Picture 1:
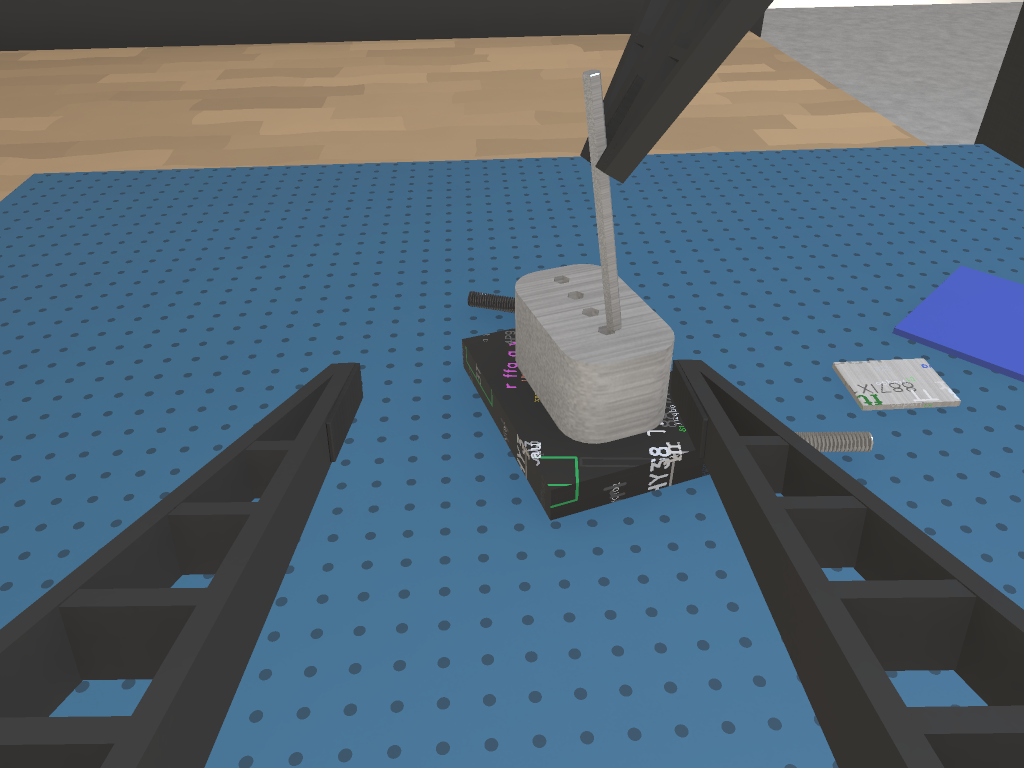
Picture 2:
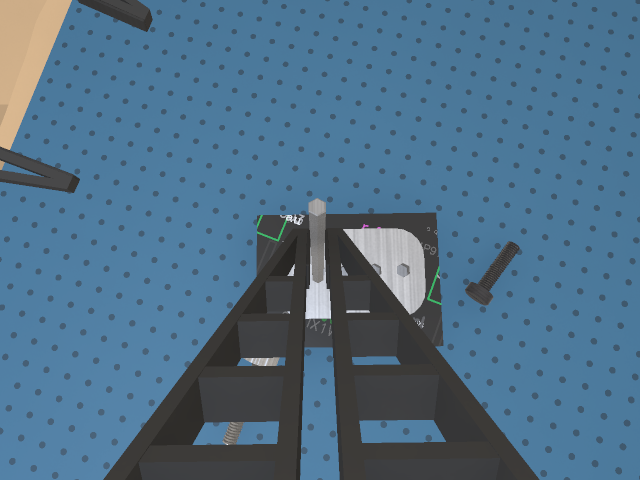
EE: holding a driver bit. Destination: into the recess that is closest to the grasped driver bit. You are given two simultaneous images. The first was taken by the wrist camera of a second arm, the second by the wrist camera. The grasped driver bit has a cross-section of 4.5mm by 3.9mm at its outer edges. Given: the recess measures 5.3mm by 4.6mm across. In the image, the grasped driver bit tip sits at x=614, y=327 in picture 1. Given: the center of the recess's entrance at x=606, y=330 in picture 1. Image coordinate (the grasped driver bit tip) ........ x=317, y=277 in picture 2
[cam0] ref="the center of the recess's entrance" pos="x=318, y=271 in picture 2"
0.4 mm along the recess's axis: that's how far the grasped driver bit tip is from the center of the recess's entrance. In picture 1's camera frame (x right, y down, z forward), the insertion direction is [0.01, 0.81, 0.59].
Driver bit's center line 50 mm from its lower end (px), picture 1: x=598, y=152
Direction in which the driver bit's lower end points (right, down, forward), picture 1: [0.15, 0.78, 0.61]
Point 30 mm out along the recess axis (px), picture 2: x=316, y=261
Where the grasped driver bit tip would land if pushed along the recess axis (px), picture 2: x=317, y=277
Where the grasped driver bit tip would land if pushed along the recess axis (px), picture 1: x=614, y=328

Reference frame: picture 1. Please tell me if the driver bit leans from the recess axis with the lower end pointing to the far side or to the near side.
Far side

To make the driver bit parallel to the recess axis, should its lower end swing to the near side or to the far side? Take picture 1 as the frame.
Near side

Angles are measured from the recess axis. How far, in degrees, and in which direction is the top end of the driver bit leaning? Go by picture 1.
8° to the left

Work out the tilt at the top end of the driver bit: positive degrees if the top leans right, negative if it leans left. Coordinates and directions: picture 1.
-8°
